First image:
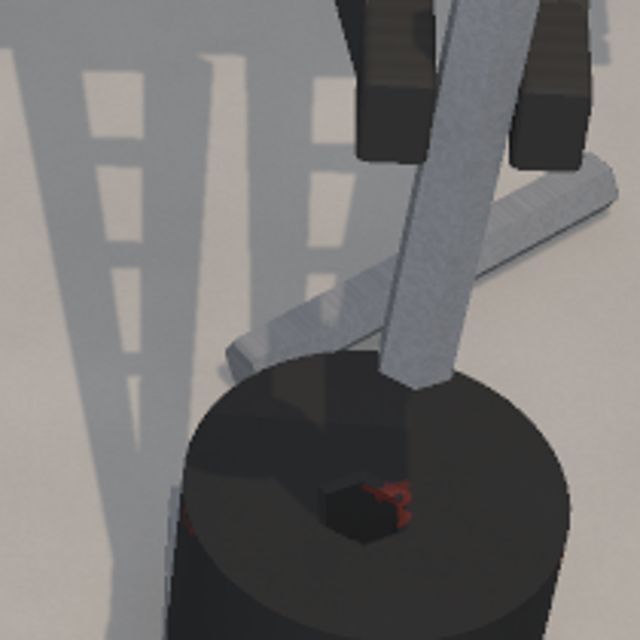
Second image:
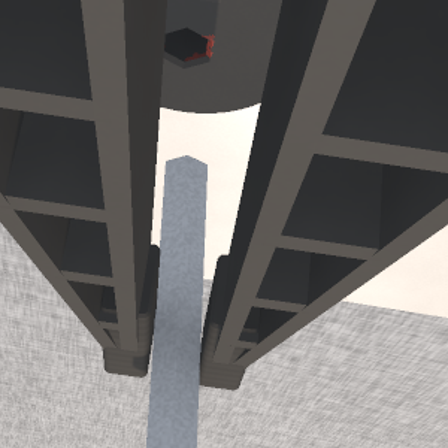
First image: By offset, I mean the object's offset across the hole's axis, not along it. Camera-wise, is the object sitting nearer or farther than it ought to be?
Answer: nearer
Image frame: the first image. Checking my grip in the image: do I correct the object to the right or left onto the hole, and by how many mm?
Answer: Left, 3 mm
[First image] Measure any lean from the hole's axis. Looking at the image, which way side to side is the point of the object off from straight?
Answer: Left
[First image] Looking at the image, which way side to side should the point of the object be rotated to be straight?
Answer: Right
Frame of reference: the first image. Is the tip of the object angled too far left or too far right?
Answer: Too far left
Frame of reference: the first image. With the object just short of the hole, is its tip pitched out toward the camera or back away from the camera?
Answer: Out toward the camera
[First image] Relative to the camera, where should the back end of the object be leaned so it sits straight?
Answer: Toward the camera
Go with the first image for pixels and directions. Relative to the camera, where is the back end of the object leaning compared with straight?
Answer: Away from the camera
